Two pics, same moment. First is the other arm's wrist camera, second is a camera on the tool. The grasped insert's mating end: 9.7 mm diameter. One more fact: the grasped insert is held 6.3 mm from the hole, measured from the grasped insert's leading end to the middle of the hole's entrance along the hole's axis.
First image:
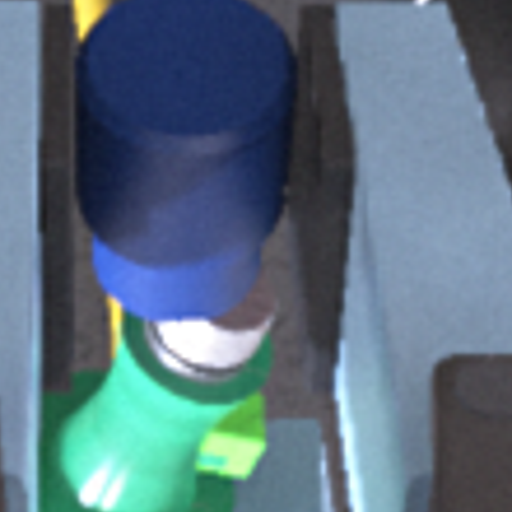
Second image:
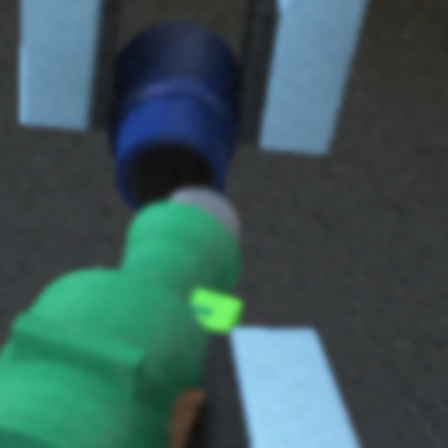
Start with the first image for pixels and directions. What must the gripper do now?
Tilt the grasped insert's tail end 17° to the right and 5° away from the viewer, pivoting on its leading end. Move the grasped insert 4.1 mm to the left and 1.6 mm toward the viewer. Then push it straight in.
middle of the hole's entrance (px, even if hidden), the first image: x=176, y=254
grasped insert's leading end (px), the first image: x=224, y=287
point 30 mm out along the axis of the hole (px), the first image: x=166, y=451
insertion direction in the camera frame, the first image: [0.02, -0.73, -0.69]
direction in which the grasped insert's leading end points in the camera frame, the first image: [0.31, -0.73, -0.60]
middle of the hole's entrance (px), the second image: x=170, y=178
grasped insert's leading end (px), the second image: x=202, y=222
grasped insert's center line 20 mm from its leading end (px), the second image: x=146, y=315
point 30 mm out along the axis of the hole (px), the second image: x=159, y=346
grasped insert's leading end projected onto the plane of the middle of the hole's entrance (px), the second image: x=203, y=190
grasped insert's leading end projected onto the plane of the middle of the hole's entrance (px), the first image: x=227, y=242
